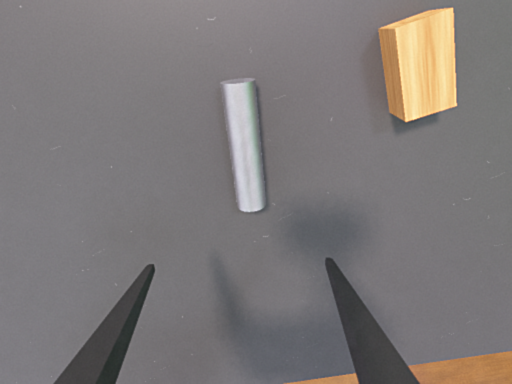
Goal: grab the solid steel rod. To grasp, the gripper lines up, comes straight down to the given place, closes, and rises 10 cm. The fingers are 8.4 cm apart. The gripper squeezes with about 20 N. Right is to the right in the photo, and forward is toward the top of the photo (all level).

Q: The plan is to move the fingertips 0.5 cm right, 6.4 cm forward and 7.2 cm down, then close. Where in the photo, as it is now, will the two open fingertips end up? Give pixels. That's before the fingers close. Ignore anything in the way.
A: [180, 104] and [318, 98]

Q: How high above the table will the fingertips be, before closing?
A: 0.6 cm

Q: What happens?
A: It's held firmly, and lifts cleanly.
